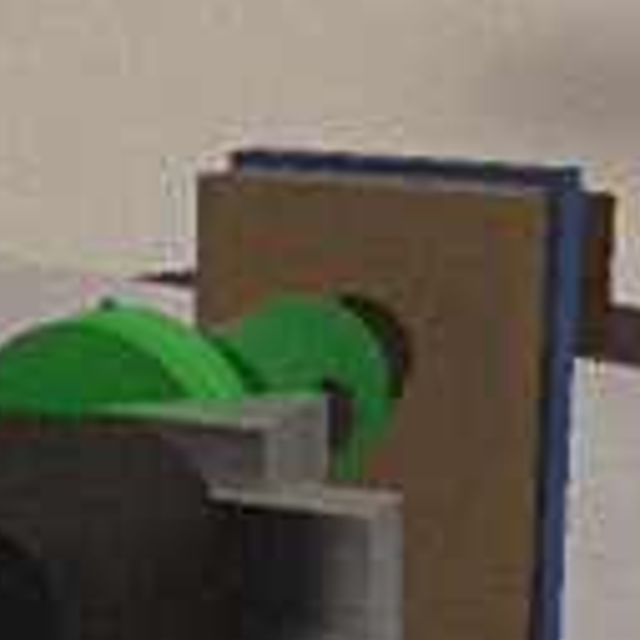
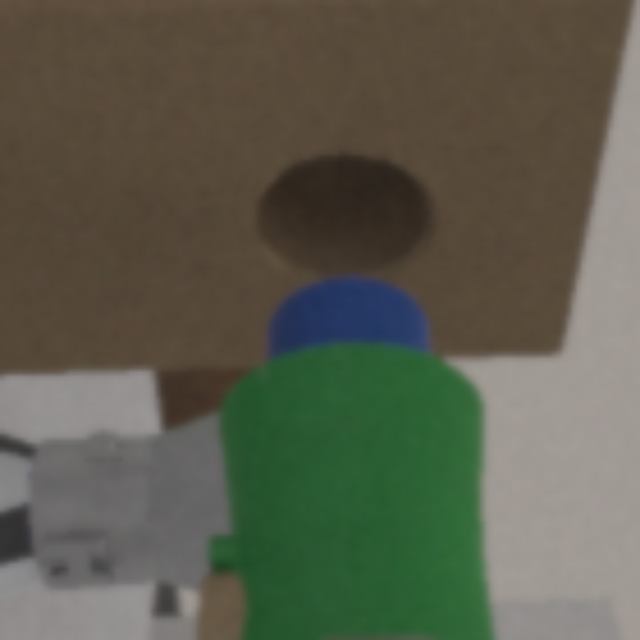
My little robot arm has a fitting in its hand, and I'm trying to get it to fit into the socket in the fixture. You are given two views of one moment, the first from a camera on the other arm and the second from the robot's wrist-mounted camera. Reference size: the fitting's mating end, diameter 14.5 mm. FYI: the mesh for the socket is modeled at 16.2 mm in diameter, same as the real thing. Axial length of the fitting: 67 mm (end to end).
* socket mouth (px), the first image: (355, 357)
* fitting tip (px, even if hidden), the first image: (337, 370)
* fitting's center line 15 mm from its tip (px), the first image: (289, 390)
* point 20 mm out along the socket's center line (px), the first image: (294, 381)
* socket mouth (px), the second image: (342, 224)
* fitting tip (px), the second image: (348, 327)
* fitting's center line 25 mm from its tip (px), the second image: (359, 574)
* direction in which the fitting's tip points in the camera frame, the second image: [-0.05, -0.85, 0.53]
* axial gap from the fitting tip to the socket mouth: 10.7 mm
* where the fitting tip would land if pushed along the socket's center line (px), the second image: (343, 239)
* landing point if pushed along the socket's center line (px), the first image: (368, 358)
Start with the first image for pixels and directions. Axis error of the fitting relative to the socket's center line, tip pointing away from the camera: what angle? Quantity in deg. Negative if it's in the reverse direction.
0
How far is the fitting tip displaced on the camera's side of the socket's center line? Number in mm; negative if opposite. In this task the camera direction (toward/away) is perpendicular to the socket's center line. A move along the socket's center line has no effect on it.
1.8
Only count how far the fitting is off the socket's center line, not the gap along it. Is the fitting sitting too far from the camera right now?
No
